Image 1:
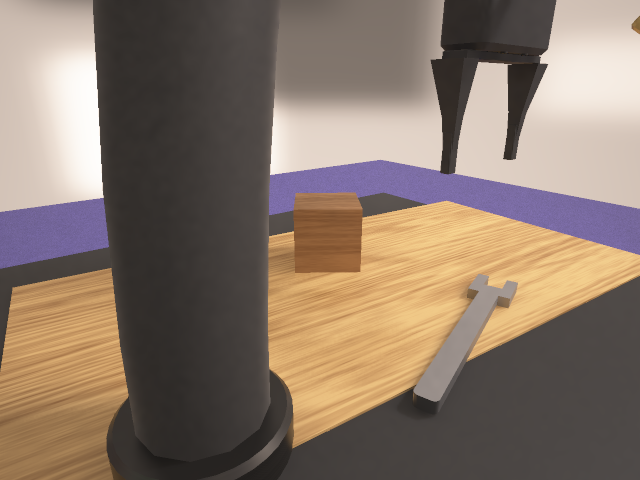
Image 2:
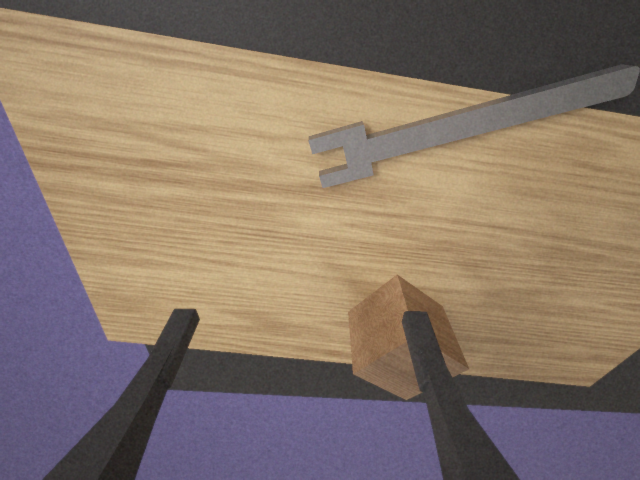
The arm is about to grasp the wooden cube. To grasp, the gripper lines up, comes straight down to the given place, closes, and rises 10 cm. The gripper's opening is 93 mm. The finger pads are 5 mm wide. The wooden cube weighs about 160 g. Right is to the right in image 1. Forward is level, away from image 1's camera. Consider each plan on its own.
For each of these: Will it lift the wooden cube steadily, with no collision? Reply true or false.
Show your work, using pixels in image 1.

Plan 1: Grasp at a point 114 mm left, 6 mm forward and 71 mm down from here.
Open fingertips: (312, 250) and (382, 228)
Their height above the table: 35 mm
Way in: clear.
The fingers overlap it by 29 mm from their tips.
They meet a corner or a slope.
That's too steep for friction to hold.
Answer: false

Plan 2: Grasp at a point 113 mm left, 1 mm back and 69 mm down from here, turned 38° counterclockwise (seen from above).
Open fingertips: (345, 258) and (357, 224)
Their height above the table: 36 mm
Way in: a finger hits the wooden cube at (356, 196).
Answer: false

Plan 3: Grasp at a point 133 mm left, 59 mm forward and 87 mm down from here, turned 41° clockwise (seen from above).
Open fingertips: (286, 235) and (371, 235)
Their height above the table: 18 mm
Way in: clear.
The fingers overlap it by 46 mm from their tips.
Width at the pads: 63 mm
Once gripped, the pads press on it head-on.
Weight: about 160 g
Center of mass: (326, 230), 23 mm horizontally from the middle of where it's gripped
The pads can hold that.
Answer: true

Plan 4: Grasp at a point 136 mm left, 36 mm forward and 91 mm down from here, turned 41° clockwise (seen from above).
Open fingertips: (282, 246) and (371, 246)
Their height above the table: 15 mm
Way in: clear.
The fingers overlap it by 50 mm from their tips.
Width at the pads: 64 mm
Once gripped, the pads press on it head-on.
Weight: about 160 g
Center of mass: (326, 230), 1 mm horizontally from the middle of where it's gripped
The pads can hold that.
Answer: true

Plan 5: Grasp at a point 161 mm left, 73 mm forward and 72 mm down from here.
Open fingertips: (268, 227) and (334, 211)
Their height above the table: 33 mm
Way in: clear.
The fingers overlap it by 31 mm from their tips.
They meet a corner or a slope.
That's too steep for friction to hold.
Answer: false

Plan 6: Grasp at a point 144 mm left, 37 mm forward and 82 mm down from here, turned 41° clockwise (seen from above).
Open fingertips: (274, 238) and (363, 238)
Their height above the table: 23 mm
Way in: clear.
The fingers overlap it by 41 mm from their tips.
Width at the pads: 64 mm
Once gripped, the pads press on it head-on.
Weight: about 160 g
Center of mass: (326, 230), 1 mm horizontally from the middle of where it's gripped
The pads can hold that.
Answer: true

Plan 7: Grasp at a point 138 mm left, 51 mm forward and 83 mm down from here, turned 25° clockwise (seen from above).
Open fingertips: (281, 238) and (365, 231)
Their height above the table: 23 mm
Way in: clear.
The fingers overlap it by 42 mm from their tips.
Width at the pads: 67 mm
Once gripped, the pads press on it about 15° from head-on.
Weight: about 160 g
Center of mass: (326, 230), 15 mm horizontally from the middle of where it's gripped
The pads can hold that.
Answer: true

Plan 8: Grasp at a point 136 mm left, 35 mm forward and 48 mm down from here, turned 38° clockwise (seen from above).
Open fingertips: (281, 207) and (373, 206)
Their height above the table: 58 mm
Way in: clear.
The fingers overlap it by 7 mm from their tips.
Width at the pads: 63 mm
Once gripped, the pads press on it head-on.
Weight: about 160 g
Center of mass: (326, 230), 0 mm horizontally from the middle of where it's gripped
The pads can hold that.
Answer: true
